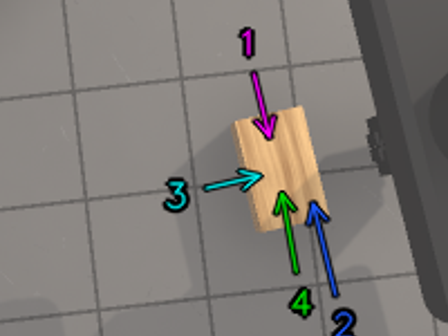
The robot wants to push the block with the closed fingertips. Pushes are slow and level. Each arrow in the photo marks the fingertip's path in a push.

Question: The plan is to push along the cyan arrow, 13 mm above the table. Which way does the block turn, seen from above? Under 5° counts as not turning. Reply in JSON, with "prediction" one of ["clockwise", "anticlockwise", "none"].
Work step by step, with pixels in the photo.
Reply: The push goes from (206, 188) to (259, 176).
In the photo, it goes mostly right.
The center of mass is at (278, 169).
The push's line passes through the center of mass.
Pushing right, through the center of mass, slides it with almost no turn.
Answer: {"prediction": "none"}
